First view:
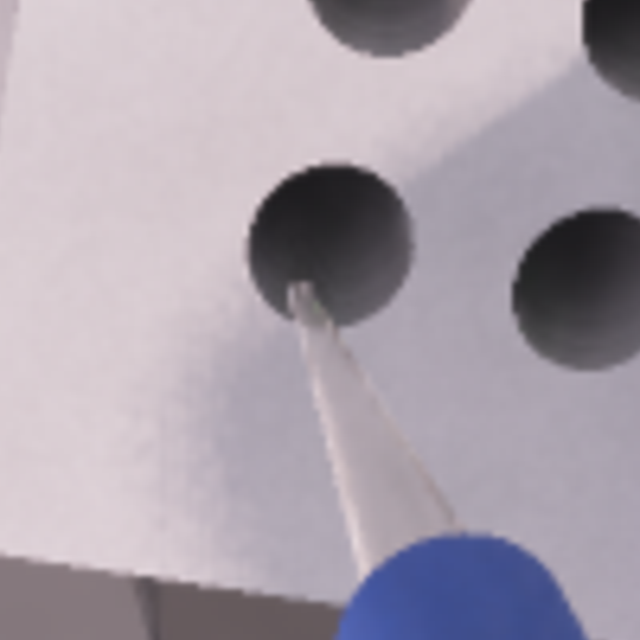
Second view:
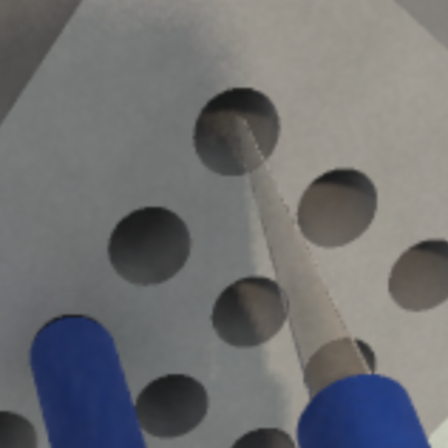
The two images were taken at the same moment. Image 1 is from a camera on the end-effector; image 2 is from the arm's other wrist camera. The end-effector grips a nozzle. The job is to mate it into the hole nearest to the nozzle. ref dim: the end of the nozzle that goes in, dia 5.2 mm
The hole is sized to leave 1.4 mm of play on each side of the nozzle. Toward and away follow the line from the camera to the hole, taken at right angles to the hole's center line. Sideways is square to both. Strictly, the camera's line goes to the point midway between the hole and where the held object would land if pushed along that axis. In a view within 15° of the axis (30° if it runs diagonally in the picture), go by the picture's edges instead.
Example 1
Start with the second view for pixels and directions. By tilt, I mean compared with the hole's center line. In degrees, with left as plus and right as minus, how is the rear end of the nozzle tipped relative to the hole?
+2°
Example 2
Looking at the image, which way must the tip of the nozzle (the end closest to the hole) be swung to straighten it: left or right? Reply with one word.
left
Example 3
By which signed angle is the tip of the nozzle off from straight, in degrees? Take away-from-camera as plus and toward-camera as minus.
-2°
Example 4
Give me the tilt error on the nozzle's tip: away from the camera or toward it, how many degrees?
Toward the camera, 2°
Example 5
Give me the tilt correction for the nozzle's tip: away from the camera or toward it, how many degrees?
Away from the camera, 2°
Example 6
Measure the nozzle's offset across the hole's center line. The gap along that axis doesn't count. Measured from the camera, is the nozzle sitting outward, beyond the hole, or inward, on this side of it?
Inward
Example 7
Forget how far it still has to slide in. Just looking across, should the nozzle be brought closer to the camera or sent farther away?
farther away
